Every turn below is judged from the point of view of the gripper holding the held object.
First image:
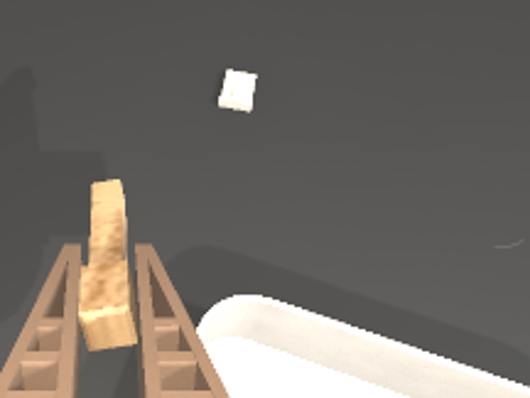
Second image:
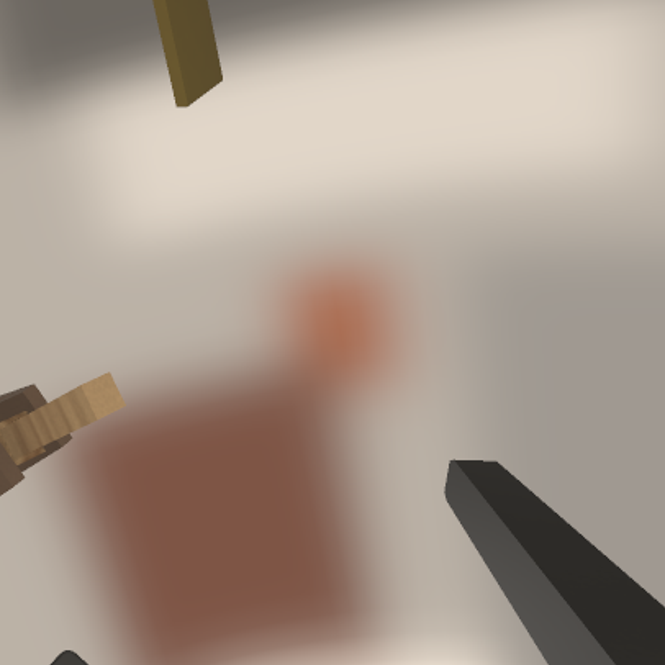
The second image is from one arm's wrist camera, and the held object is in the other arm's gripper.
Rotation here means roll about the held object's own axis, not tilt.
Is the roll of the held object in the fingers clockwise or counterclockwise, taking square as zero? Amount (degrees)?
counterclockwise, 11°

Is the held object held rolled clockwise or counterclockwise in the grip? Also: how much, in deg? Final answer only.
counterclockwise, 11°
